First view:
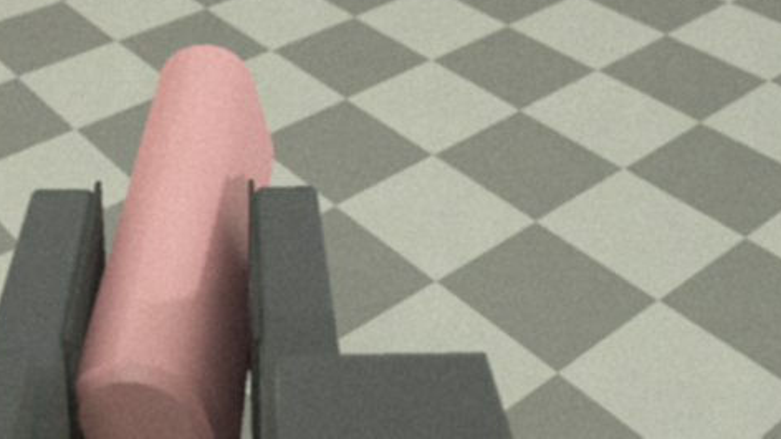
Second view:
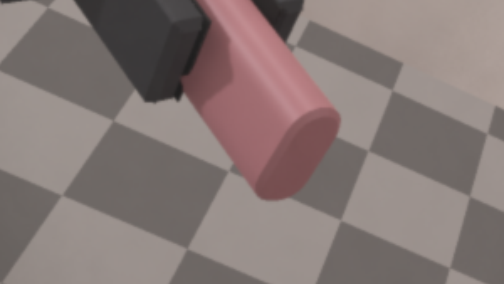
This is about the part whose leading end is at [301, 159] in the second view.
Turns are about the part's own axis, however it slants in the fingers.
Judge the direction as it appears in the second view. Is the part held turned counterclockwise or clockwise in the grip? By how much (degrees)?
clockwise, 14.9 degrees
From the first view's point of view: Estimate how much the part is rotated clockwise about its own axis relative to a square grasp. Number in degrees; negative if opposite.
-14.9
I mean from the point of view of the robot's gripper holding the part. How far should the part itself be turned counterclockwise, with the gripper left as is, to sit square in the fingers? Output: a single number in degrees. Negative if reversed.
-14.9
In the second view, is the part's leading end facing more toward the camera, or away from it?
toward
